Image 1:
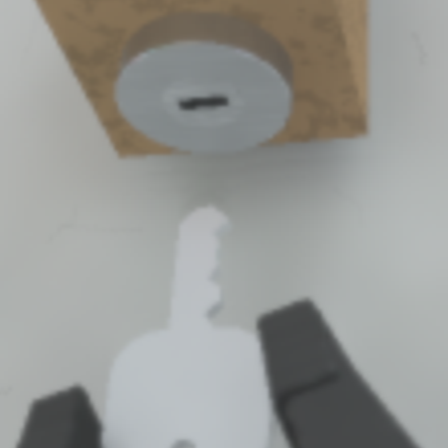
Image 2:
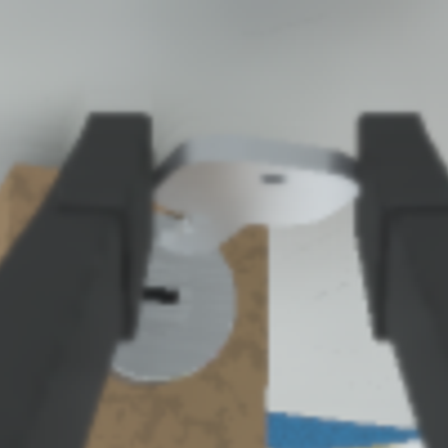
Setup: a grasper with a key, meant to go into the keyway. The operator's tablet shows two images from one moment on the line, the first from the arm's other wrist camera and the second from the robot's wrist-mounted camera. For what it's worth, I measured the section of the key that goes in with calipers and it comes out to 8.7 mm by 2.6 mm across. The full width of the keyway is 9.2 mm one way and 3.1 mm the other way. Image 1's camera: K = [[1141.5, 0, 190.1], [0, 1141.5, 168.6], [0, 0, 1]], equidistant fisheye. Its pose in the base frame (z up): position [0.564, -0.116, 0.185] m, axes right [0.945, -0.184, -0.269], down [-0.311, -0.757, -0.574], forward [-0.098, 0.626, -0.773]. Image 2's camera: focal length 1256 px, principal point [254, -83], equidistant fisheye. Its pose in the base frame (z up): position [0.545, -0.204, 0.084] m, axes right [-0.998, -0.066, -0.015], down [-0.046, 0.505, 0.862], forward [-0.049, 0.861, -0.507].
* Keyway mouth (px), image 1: [203, 102]
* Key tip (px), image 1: [207, 211]
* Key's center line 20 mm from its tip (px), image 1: [198, 313]
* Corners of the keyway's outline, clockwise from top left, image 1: [176, 99], [225, 94], [230, 105], [181, 110]
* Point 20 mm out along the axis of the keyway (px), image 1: [192, 194]
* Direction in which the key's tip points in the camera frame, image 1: [0.08, -0.81, 0.58]
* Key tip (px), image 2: [180, 246]
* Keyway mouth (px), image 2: [154, 294]
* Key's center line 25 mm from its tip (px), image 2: [227, 206]
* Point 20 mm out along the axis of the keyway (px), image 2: [187, 270]
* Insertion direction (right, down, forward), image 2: [-0.35, 0.47, 0.81]
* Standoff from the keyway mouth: 2.10 cm
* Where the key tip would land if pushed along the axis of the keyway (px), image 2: [146, 273]
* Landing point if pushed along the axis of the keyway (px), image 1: [217, 114]
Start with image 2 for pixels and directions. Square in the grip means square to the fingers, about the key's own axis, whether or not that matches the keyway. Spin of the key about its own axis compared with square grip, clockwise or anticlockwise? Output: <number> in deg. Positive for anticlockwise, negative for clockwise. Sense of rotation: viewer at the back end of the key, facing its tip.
-2
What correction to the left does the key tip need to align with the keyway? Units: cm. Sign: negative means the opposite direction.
-0.16
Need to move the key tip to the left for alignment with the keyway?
No
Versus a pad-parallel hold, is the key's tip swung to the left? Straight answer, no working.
Yes
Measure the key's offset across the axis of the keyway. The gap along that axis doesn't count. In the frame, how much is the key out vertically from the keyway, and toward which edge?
3.9 mm, toward the top edge
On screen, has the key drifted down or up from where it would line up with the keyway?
Up
